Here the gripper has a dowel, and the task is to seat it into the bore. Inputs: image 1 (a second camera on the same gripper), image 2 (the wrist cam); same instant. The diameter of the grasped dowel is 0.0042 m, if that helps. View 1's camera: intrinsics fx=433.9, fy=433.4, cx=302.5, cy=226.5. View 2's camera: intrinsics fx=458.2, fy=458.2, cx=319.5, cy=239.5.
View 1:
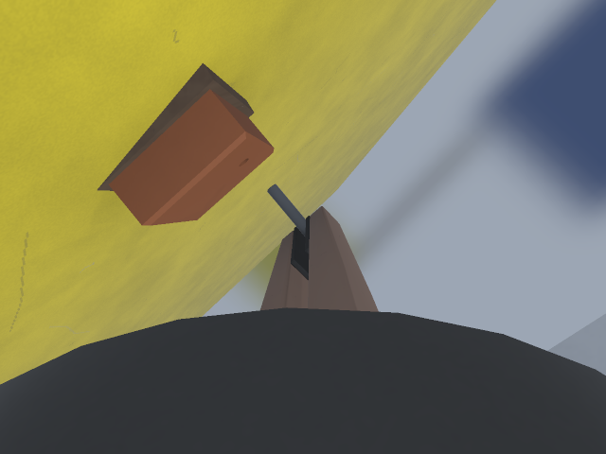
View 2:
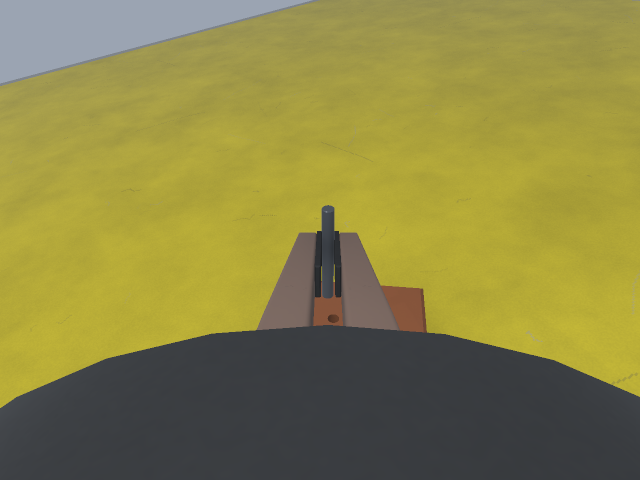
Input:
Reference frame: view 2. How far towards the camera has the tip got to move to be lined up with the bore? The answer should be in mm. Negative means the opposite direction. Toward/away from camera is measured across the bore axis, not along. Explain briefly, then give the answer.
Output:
View 2: tip at (327, 295), bore at (333, 318)
View 1: tip at (271, 187), bore at (243, 162)
Let g be the gap along the axis, d the offset away from view 2's camera, and s the offset to the right in view 2
s ≈ -2.2 mm
In view 2 it looks 8.4 mm out along the axis: 0.68 g + 0.74 d + 0.01 s = 8.4
In view 1 it looks 12.9 mm out along the axis: 0.97 g + 0.23 d + 0.06 s = 12.9
Solving: g = 13.7 mm, d = -1.2 mm
So: -1.2
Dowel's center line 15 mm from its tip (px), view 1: (298, 219)
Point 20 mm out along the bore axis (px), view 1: (278, 204)
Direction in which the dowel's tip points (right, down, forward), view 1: [-0.64, -0.77, 0.02]
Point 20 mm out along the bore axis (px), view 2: (333, 280)
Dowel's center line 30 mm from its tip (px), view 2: (328, 228)
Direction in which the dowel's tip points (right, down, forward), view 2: [0.01, 0.80, 0.60]
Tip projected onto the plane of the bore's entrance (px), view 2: (327, 320)
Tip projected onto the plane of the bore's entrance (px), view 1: (246, 158)
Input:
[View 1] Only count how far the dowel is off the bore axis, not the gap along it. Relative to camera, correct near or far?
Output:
Far
